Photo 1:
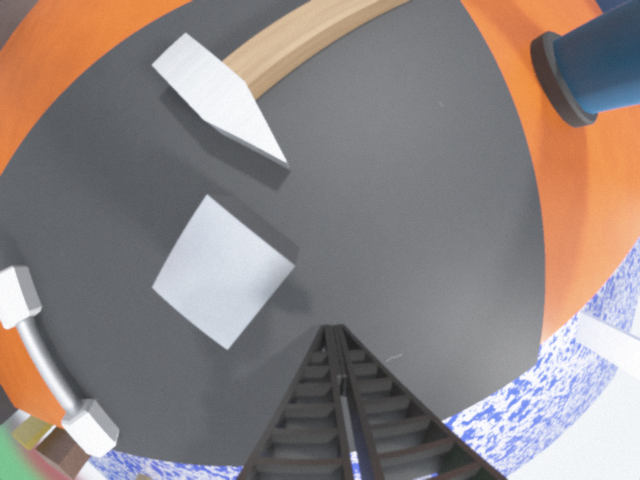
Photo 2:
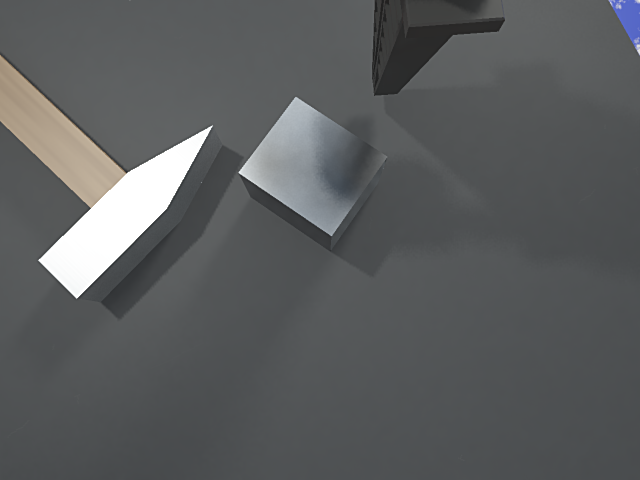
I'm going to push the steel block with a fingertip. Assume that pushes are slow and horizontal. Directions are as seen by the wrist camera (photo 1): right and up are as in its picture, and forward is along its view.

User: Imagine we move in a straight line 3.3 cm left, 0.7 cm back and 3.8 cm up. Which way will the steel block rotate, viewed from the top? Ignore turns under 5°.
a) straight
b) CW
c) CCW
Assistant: c

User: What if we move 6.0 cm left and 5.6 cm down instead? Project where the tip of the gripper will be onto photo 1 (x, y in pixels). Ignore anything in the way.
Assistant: (230, 411)
